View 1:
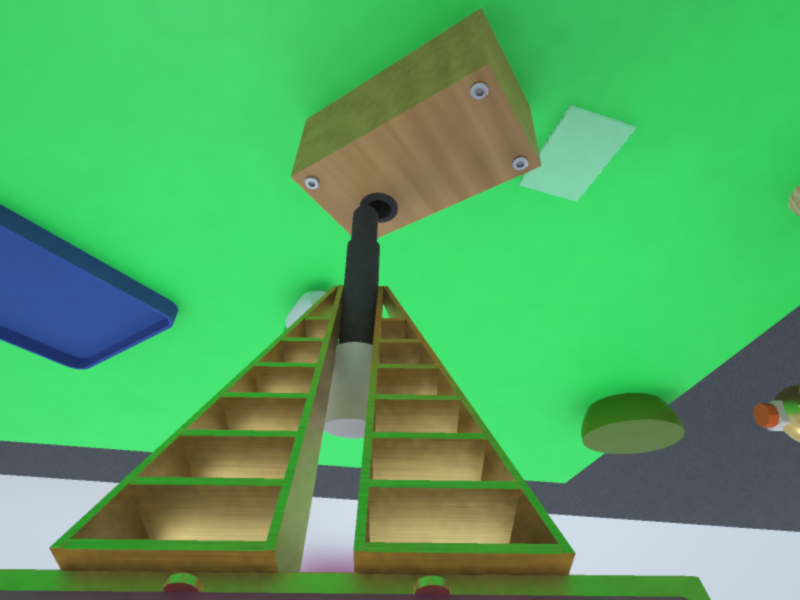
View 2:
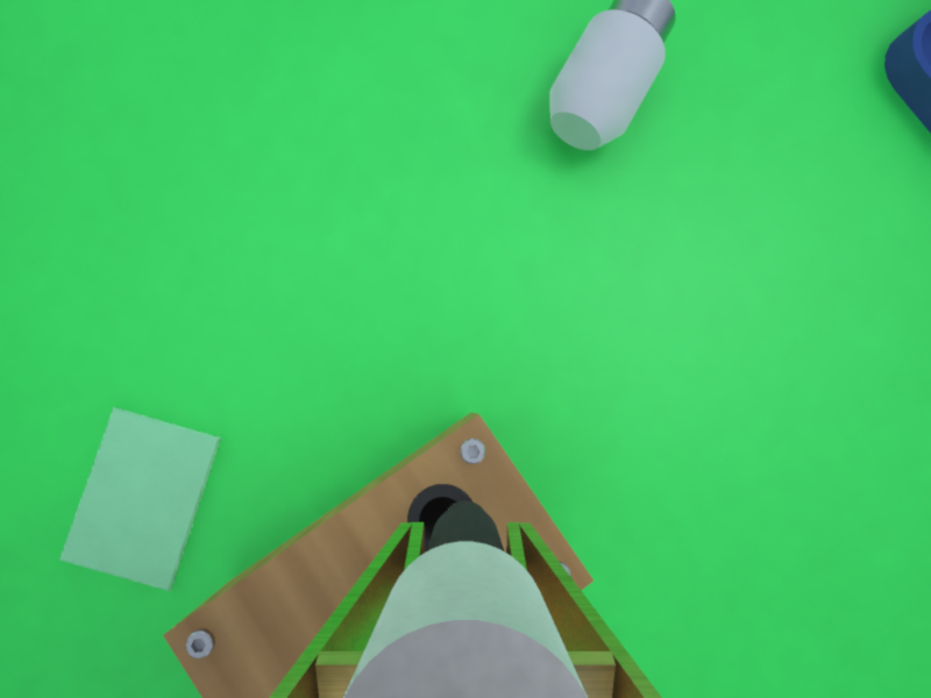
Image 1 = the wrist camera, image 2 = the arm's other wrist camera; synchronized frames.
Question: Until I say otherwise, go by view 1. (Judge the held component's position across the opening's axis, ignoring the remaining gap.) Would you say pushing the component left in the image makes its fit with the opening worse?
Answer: Yes

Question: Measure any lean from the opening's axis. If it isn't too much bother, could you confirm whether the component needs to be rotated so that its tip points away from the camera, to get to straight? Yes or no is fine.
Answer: Yes

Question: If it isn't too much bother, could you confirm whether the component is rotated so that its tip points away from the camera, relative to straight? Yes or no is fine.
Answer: No

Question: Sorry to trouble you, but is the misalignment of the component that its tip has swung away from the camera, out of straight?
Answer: No

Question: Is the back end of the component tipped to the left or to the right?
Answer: right
